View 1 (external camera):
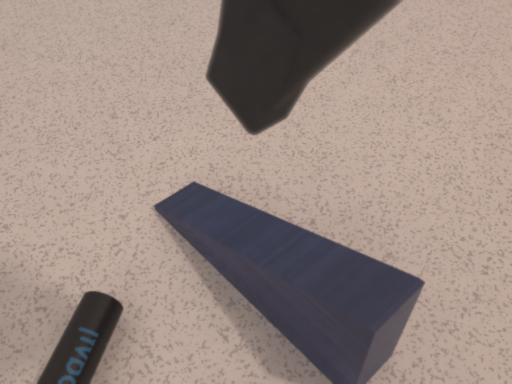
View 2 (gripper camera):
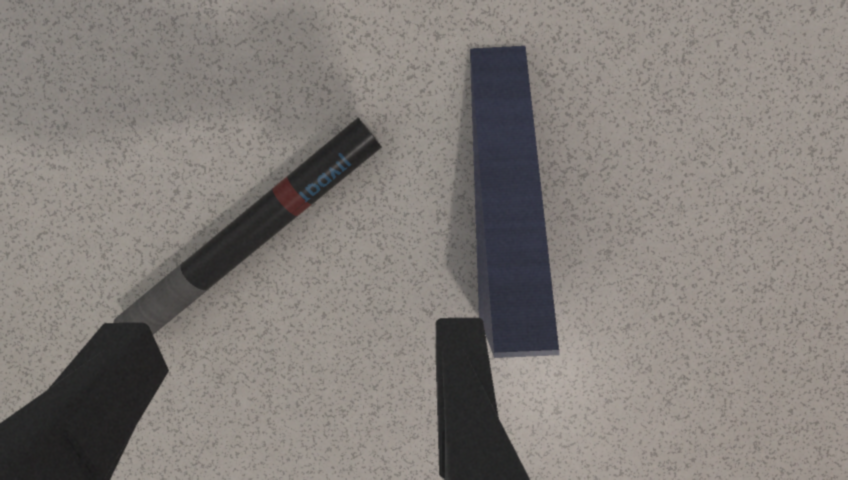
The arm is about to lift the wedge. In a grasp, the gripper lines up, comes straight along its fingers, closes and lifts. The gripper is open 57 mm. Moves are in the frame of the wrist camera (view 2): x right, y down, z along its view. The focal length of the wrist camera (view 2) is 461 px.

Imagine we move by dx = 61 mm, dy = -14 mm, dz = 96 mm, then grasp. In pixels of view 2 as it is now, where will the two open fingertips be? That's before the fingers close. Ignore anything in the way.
[439, 259] and [577, 257]

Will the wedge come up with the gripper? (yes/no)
yes
